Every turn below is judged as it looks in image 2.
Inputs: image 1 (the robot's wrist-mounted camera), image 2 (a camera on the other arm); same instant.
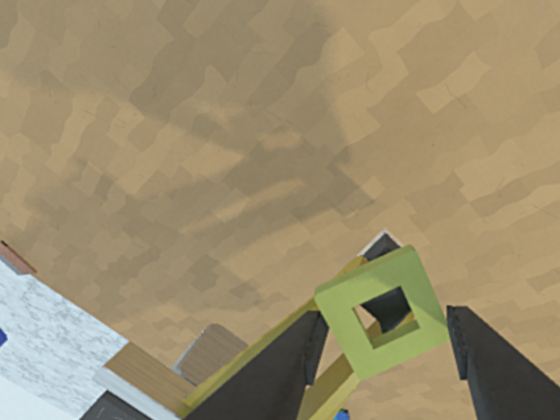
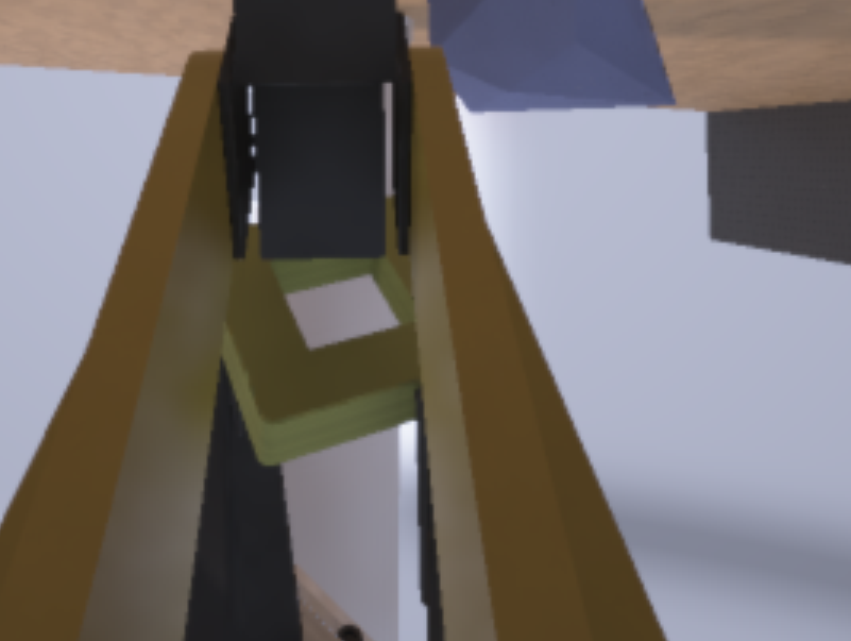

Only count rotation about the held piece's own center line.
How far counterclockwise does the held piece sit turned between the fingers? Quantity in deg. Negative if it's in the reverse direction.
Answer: -21

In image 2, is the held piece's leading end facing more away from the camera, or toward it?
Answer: toward
